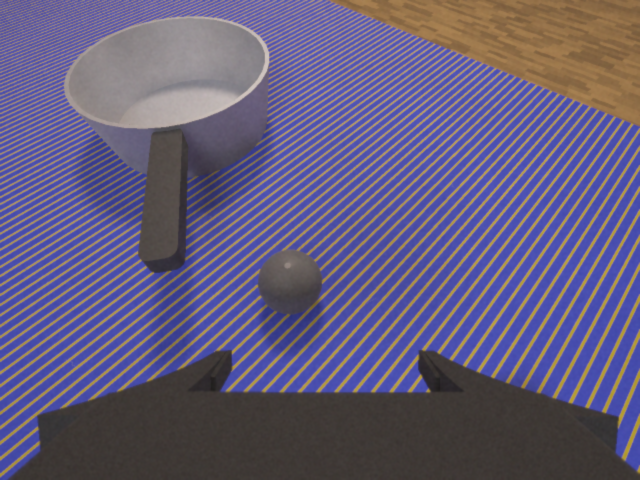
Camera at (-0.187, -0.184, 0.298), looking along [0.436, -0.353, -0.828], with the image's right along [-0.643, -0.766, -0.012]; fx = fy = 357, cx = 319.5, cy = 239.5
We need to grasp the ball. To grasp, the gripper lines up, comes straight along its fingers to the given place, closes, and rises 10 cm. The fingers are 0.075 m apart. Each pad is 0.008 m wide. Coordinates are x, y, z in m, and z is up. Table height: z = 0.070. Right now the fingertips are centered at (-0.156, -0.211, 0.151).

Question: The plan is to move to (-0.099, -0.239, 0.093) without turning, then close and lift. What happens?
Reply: It's held firmly, and lifts cleanly.

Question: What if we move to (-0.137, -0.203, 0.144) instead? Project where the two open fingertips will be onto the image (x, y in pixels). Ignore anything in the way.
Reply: (197, 342) and (368, 342)

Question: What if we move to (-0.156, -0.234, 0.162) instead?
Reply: (276, 314) and (462, 314)
